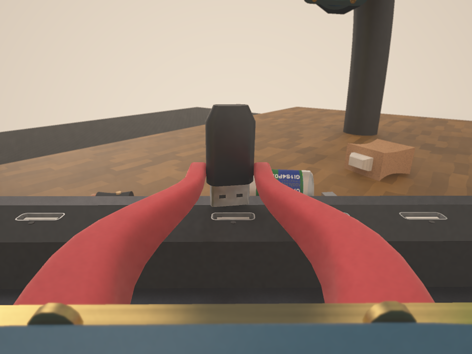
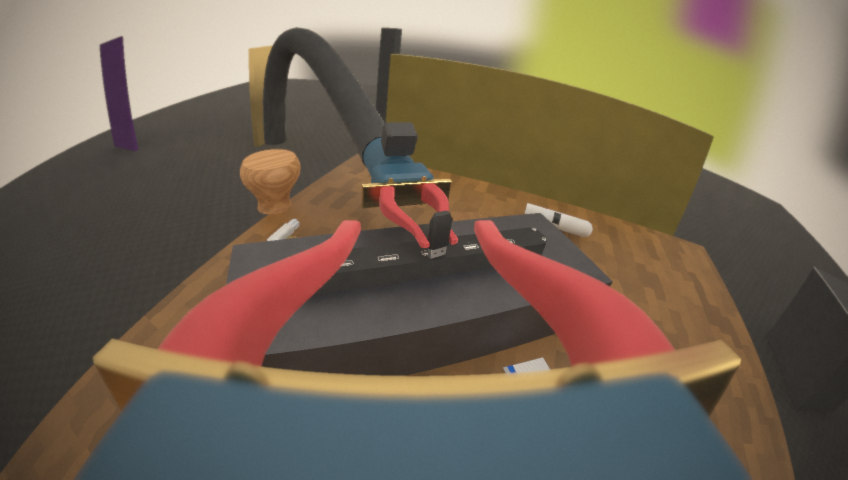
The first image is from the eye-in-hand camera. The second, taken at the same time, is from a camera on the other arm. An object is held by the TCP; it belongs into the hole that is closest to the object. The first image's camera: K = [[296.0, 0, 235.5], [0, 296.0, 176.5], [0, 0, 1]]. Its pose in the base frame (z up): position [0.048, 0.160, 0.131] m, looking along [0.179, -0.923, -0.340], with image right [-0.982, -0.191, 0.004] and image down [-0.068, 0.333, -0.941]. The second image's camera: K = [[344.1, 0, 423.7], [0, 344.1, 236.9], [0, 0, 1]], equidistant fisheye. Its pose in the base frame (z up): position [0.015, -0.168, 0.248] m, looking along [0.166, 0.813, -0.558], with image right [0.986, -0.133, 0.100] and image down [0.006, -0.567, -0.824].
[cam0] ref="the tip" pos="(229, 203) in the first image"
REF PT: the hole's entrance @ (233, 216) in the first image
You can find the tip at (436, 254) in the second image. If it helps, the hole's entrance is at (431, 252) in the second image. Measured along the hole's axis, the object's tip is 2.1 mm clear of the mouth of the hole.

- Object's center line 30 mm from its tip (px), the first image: (230, 131)
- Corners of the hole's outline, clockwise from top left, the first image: (212, 213), (253, 213), (254, 219), (212, 219)
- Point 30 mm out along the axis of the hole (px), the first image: (233, 141)
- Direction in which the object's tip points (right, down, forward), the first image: [-0.02, 0.94, 0.34]
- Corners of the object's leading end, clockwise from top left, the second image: (426, 255), (442, 250), (446, 254), (430, 259)
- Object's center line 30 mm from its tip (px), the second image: (440, 224)
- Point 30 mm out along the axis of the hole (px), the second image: (435, 221)
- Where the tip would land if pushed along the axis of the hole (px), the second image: (436, 256)
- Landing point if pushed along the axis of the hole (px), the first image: (229, 208)

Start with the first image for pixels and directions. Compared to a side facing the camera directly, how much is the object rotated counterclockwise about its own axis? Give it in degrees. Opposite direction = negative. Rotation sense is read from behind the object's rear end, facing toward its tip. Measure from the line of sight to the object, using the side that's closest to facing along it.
11.5

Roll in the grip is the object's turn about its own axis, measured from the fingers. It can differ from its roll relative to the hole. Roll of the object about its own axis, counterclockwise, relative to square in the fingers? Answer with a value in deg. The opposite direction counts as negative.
11.7

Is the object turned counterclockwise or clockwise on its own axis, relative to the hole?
Counterclockwise

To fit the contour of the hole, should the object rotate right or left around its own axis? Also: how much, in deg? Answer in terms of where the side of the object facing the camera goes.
Left, 11.7°

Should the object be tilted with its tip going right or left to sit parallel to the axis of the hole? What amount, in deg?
Right, 0.9°

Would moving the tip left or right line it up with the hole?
Right

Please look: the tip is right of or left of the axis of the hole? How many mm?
Left, 1.4 mm

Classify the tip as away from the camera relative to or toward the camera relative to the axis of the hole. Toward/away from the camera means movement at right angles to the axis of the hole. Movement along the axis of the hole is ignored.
Away

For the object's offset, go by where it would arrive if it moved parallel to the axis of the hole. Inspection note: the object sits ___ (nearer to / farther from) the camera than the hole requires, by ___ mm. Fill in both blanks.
Farther from, 7.1 mm
